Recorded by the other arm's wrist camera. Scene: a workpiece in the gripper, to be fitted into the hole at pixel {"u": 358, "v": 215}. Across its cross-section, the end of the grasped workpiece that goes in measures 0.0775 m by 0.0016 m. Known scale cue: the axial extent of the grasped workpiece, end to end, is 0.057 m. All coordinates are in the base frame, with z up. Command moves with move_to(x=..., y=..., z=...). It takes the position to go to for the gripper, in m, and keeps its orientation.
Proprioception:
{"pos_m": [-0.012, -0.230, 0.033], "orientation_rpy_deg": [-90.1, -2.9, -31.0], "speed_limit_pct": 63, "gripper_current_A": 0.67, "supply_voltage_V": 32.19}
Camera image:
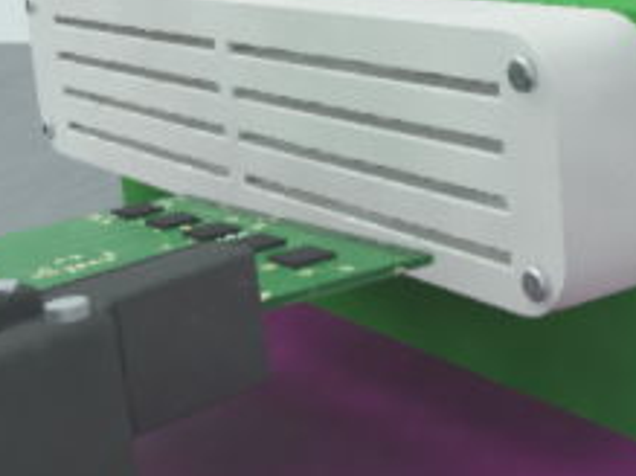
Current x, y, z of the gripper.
[-0.012, -0.230, 0.033]

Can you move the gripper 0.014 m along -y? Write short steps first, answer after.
Now at [-0.012, -0.230, 0.033]
Move by [0.000, -0.014, 0.000]
x: -0.012 + 0.000 = -0.012
y: -0.230 - 0.014 = -0.244
z: 0.033 + 0.000 = 0.033
Answer: move_to(x=-0.012, y=-0.244, z=0.033)
